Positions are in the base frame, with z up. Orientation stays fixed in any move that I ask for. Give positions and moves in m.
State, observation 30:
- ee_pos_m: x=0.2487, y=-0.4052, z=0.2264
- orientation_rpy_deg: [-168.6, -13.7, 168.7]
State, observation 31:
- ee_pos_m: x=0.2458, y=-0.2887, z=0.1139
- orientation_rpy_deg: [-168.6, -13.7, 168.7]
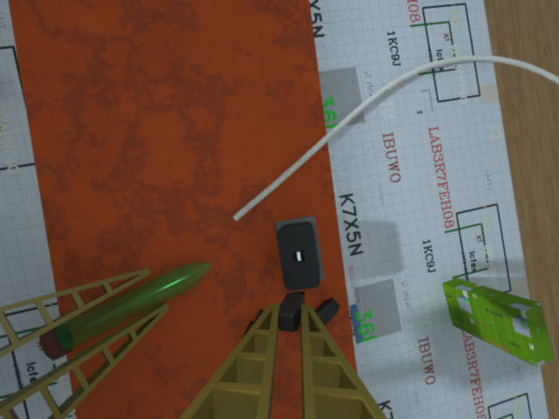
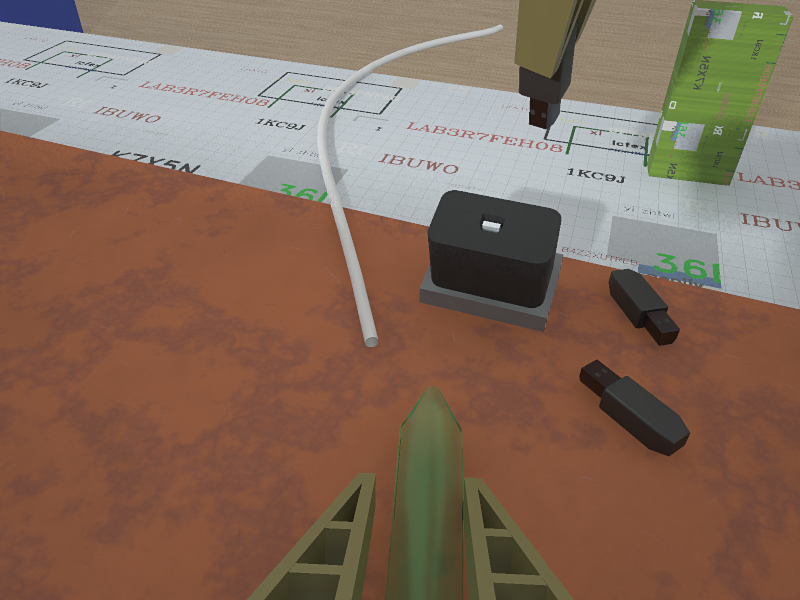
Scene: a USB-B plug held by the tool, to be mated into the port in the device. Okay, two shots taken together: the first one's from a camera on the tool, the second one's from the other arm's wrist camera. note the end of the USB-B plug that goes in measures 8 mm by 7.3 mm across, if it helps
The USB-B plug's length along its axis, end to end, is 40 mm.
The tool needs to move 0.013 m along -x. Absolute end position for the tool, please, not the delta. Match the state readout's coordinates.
x=0.2328, y=-0.2887, z=0.1139
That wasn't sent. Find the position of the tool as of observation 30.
x=0.2487, y=-0.4052, z=0.2264
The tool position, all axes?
x=0.2458, y=-0.2887, z=0.1139
